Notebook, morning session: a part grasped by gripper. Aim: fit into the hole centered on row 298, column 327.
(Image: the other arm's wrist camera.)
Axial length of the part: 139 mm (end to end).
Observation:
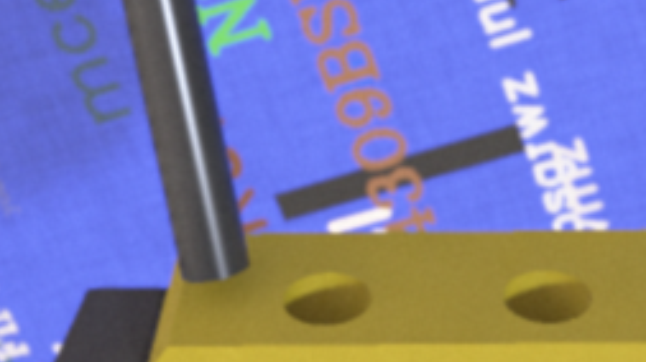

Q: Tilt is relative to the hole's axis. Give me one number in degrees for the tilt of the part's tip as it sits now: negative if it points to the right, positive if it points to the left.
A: -7°

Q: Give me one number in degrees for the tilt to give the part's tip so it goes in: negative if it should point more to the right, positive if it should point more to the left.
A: +7°

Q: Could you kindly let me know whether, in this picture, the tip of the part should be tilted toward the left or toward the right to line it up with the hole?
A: The tip should be tilted toward the left.

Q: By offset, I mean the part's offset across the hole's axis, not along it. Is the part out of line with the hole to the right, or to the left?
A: left

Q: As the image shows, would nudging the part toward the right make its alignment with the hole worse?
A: No

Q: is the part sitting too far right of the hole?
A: no

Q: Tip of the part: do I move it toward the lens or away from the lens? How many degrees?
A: Away from the lens, 17°

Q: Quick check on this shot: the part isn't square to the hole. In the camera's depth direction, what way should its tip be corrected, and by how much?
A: Away from the camera, 17°

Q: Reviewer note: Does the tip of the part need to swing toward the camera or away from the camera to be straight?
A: The tip needs to swing 17° away from the camera.

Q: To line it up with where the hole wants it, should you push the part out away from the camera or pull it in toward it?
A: Pull in
